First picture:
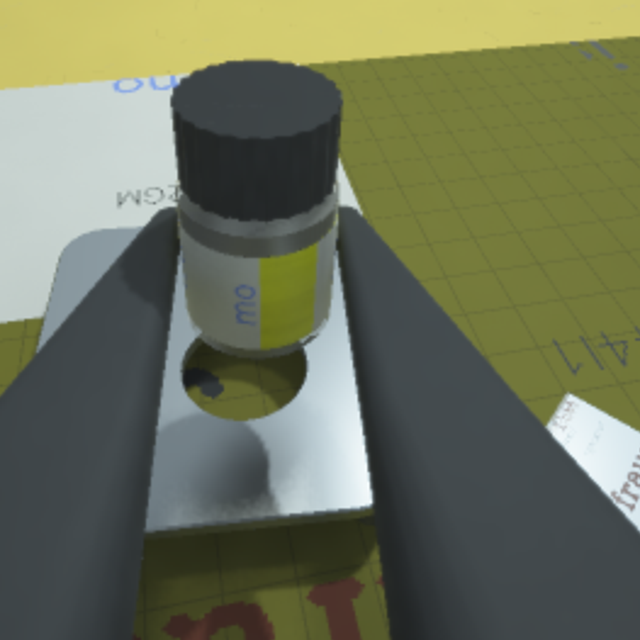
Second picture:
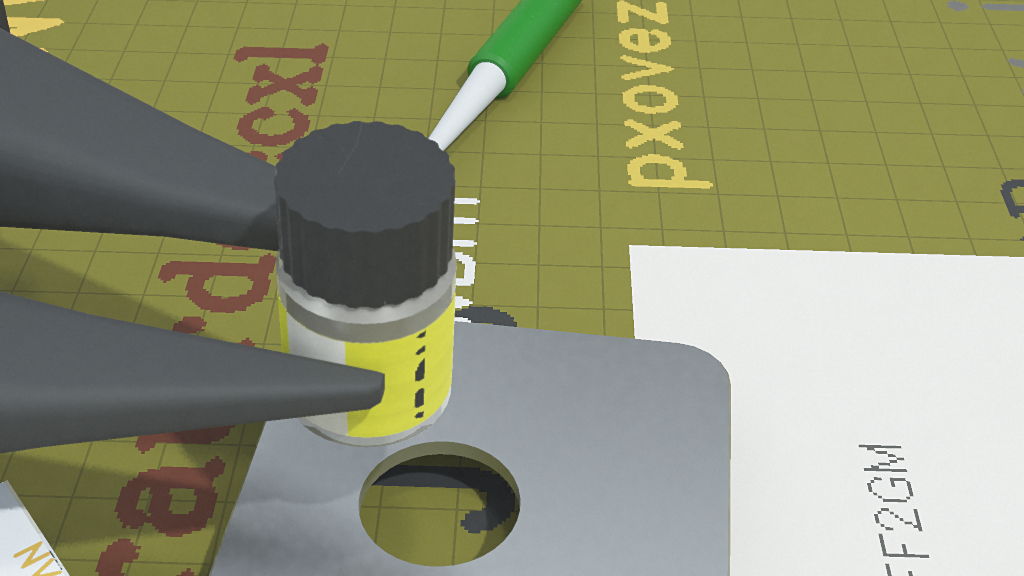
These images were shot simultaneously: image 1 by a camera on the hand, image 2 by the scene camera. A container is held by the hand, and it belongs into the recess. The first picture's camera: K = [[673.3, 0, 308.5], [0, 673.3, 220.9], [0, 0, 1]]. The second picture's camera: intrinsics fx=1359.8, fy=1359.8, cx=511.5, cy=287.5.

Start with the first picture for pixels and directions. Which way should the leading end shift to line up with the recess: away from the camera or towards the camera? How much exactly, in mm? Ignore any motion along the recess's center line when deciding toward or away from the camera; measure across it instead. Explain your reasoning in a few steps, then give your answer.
The first picture: leading end at [259, 312], recess at [244, 365]
The second picture: leading end at [368, 394], recess at [439, 501]
Let g be the gap along the axis, d the offset away from the first picture's camera, and s the offset to the right in the first picture
s ≈ 3.2 mm
In the first picture it looks 8.1 mm out along the axis: 0.61 g + 0.79 d - 0.02 s = 8.1
In the second picture it looks -9.5 mm across the axis (right is positive): 0.98 d - 0.18 s = -9.5
Solving: g = 25.2 mm, d = -9.1 mm
Answer: Away, 9.1 mm
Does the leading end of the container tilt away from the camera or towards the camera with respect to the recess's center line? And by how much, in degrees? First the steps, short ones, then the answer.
Leading end at [259, 312]
30 mm back along its center line: [257, 154]
If it were straight, that would be at [252, 160]
The difference has a component of 6.0 px away from the camera
At about 4.3 px/mm, that's 6.0 / 4.3 = 1.4 mm
Its rear end leans asin(1.4 / 30) = 3° that way, so its leading end points towards the camera
Answer: Towards, 3°
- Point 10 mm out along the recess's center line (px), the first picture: [242, 332]
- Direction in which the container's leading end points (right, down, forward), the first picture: [-0.04, 0.79, 0.61]
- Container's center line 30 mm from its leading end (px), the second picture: [366, 229]
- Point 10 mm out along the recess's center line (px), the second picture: [438, 456]
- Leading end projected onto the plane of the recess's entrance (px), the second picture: [377, 510]
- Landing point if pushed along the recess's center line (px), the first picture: [263, 403]
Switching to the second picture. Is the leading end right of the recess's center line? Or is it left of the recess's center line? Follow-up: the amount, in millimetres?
Left, 9.5 mm
